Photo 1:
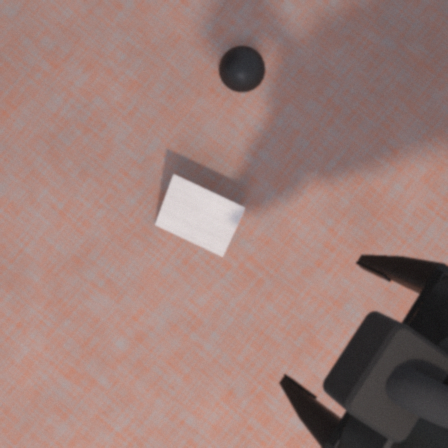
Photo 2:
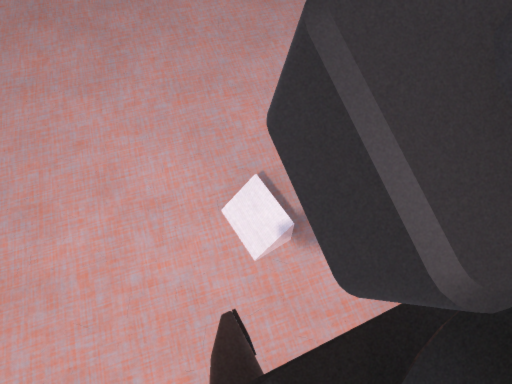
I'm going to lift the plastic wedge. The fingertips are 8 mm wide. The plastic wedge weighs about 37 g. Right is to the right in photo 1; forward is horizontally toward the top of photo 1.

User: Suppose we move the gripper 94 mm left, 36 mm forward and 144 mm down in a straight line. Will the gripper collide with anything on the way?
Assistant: Yes
